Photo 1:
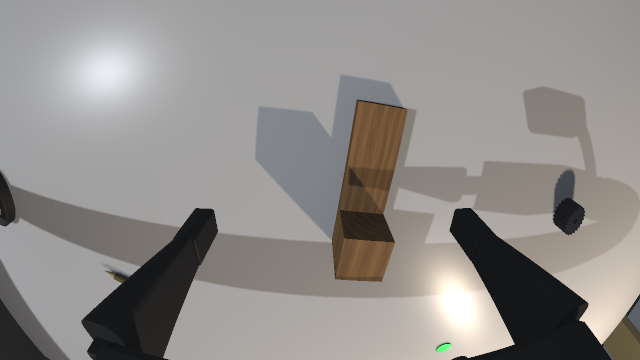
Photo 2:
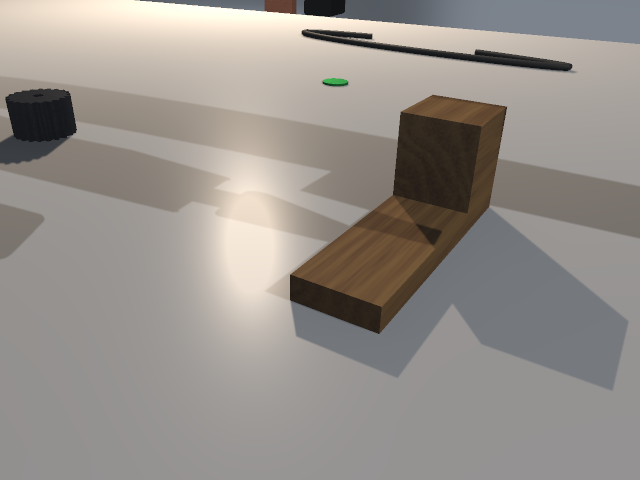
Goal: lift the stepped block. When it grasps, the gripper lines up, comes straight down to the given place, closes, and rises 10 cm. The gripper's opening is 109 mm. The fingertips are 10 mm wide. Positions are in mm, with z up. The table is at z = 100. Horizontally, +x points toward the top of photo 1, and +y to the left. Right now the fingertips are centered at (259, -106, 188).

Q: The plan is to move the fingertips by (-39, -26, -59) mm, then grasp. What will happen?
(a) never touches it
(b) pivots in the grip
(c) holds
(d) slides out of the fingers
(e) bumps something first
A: c
